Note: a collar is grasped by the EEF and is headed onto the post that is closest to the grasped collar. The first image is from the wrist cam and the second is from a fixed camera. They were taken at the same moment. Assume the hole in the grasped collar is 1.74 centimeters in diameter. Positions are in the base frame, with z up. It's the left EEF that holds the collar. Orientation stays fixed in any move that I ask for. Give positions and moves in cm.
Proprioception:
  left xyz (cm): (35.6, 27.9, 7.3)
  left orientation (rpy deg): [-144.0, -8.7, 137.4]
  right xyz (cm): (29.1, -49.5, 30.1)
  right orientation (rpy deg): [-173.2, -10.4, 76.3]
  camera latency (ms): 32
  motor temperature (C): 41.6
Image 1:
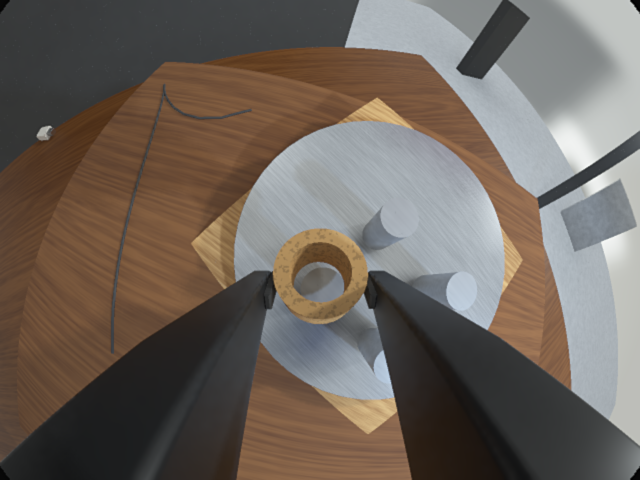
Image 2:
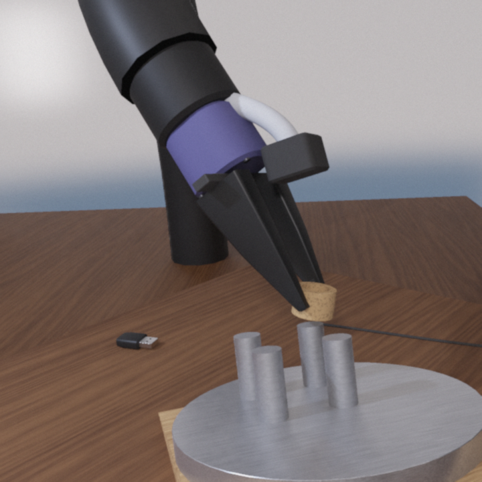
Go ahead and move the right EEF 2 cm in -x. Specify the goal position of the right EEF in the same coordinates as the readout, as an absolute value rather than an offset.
(27.1, -49.5, 30.1)
